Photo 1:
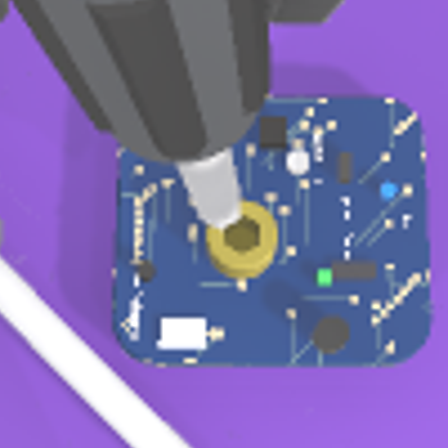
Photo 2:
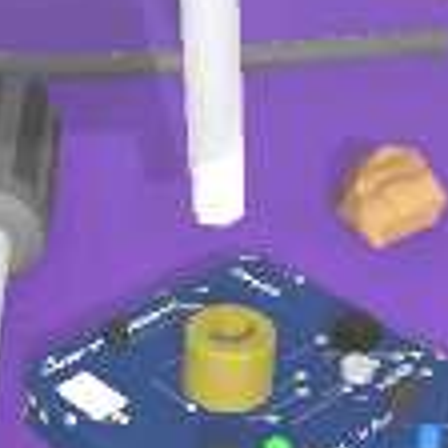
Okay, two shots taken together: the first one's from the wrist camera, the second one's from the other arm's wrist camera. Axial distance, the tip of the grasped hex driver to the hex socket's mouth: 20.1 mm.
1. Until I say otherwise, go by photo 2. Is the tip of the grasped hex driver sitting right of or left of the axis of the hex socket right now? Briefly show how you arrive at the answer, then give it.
Tip at (218, 215), hex socket at (231, 329)
Gap along the axis ≈ 20.1 mm
Pushed straight in, it lands at (211, 316)
Its miss has a component of 20.2 px left
Scale that way ≈ 5.88 px/mm
Offset = 20.2 / 5.88 = 3.4 mm
=> Left
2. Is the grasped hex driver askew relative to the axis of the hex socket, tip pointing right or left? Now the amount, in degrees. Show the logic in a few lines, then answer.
Tip at (218, 215)
30 mm back along its center line: (211, 48)
If it were straight, that would be at (230, 48)
The difference has a component of 18.1 px left
At about 6.45 px/mm, that's 18.1 / 6.45 = 2.8 mm
Its top leans asin(2.8 / 30) = 5° that way, so its tip points right
=> Right, 5 deg
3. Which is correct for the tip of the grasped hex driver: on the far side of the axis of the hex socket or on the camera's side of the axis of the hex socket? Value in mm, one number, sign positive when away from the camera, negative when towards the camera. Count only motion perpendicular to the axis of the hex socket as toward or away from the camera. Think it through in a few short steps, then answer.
Photo 2: tip at (218, 215), hex socket at (231, 329)
Photo 1: tip at (220, 208), hex socket at (242, 234)
Let g be the gap along the axis, d the offset away from photo 2's camera, and s the offset to the right in photo 2
s ≈ -3.4 mm
In photo 2 it looks 18.4 mm out along the axis: 0.82 g + 0.57 d = 18.4
In photo 1 it looks -4.8 mm across the axis (right is positive): -0.73 d + 0.68 s = -4.8
Solving: g = 20.1 mm, d = 3.4 mm
=> 3.4
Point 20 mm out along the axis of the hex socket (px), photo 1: (244, 210)
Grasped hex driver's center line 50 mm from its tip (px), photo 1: (200, 146)
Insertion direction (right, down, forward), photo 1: [0.07, 0.36, 0.93]
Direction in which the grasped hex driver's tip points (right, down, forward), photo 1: [0.14, 0.30, 0.94]
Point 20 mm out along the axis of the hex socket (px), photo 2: (238, 227)
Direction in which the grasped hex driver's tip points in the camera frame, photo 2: [0.05, 0.88, 0.47]
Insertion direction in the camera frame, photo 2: [-0.05, 0.88, 0.47]
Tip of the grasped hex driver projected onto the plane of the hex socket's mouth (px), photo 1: (219, 232)
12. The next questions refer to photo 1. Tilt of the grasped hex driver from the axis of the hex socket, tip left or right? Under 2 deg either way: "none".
Right
